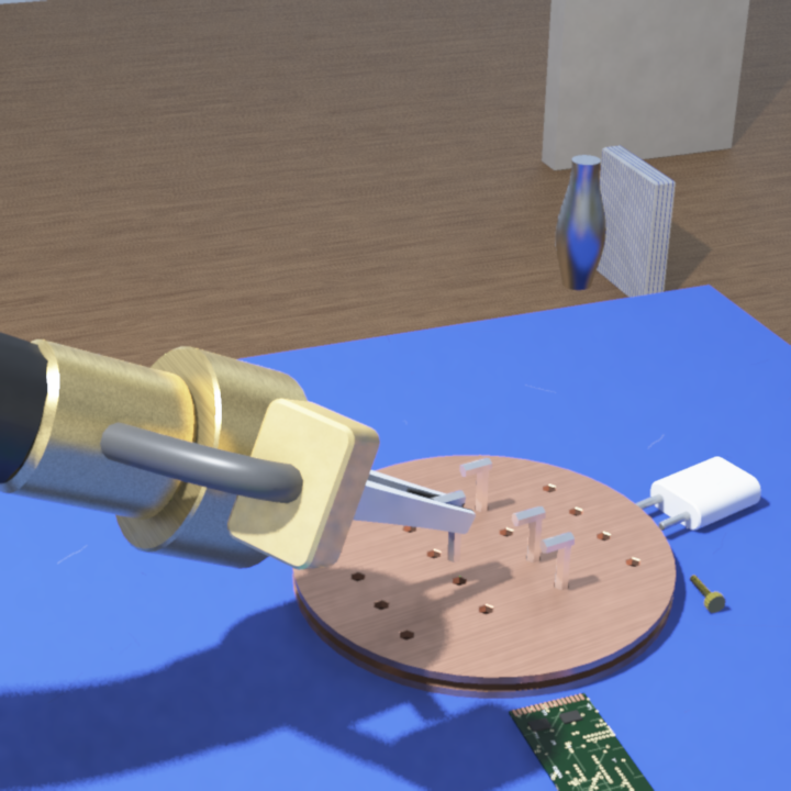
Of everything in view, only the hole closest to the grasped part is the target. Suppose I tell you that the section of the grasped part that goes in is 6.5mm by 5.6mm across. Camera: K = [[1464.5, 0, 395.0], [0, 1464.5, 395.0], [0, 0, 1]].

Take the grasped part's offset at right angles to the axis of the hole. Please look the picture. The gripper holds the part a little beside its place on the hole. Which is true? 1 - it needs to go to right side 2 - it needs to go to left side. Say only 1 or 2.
1
